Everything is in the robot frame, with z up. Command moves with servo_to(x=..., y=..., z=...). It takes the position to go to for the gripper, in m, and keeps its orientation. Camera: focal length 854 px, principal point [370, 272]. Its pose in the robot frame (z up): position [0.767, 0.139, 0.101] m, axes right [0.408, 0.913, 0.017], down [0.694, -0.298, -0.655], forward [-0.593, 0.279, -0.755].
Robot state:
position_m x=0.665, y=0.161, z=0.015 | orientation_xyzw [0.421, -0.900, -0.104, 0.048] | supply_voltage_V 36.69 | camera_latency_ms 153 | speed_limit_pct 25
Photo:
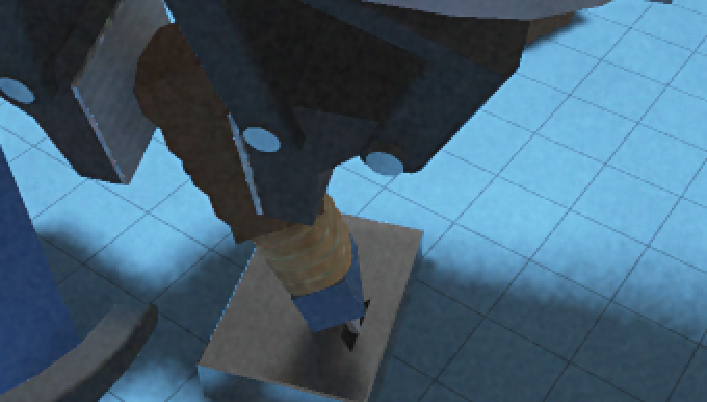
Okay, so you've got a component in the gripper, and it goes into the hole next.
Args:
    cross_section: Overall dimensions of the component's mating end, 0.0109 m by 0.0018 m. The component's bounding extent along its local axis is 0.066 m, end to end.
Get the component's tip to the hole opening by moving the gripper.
servo_to(x=0.665, y=0.161, z=0.013)
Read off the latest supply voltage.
36.69 V
